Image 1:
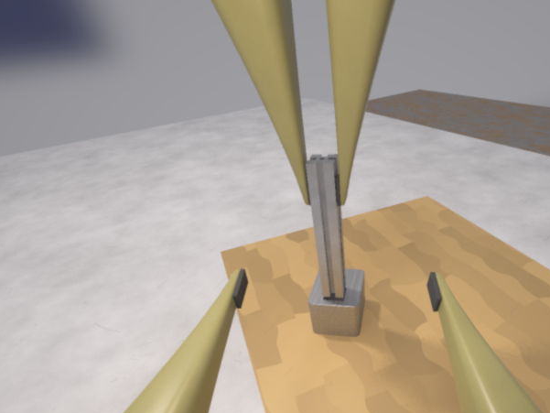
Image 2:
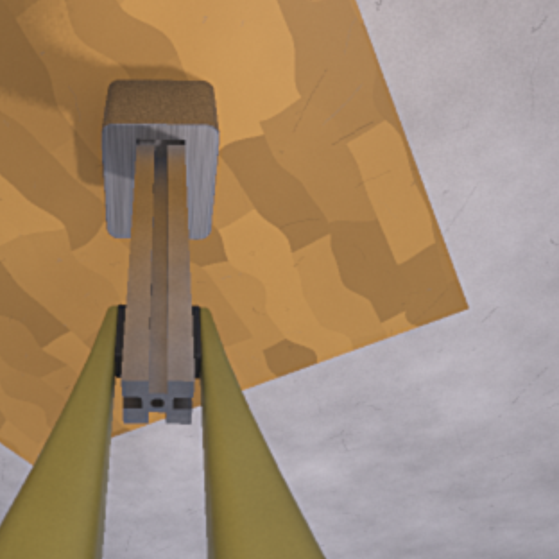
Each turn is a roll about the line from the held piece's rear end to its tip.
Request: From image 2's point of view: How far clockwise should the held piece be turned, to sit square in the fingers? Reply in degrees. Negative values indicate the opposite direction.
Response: 0
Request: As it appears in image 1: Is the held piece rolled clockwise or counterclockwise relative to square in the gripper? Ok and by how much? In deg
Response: 0°
